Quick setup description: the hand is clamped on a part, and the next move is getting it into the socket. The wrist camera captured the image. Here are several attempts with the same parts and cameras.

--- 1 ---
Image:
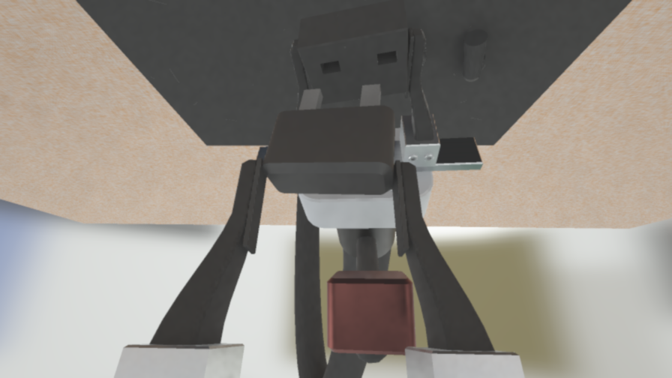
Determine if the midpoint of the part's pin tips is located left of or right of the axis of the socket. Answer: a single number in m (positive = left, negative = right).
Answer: 0.006
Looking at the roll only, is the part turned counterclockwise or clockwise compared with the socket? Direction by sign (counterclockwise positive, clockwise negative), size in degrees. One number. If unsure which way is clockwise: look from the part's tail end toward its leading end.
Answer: 0
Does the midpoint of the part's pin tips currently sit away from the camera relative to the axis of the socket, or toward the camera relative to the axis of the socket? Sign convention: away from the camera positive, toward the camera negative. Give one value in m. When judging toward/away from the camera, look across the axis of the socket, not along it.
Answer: 0.001
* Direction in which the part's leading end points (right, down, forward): [0.13, -0.86, 0.49]

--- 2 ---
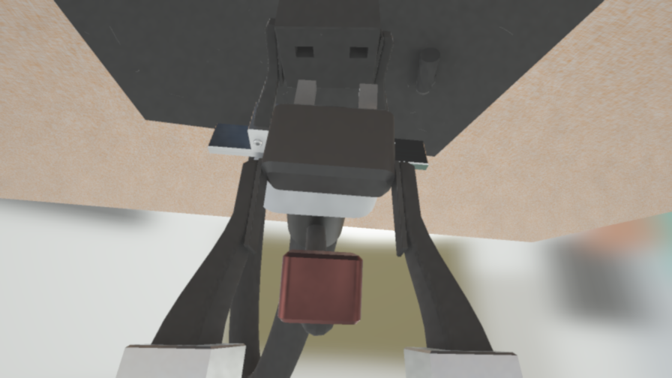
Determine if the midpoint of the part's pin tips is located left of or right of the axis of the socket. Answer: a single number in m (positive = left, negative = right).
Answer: -0.003
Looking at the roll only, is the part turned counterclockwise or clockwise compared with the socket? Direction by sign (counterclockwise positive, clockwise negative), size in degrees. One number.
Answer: 0
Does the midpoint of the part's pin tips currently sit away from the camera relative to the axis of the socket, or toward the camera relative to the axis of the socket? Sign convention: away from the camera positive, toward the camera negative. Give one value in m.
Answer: -0.003
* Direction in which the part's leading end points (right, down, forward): [0.09, -0.90, 0.43]
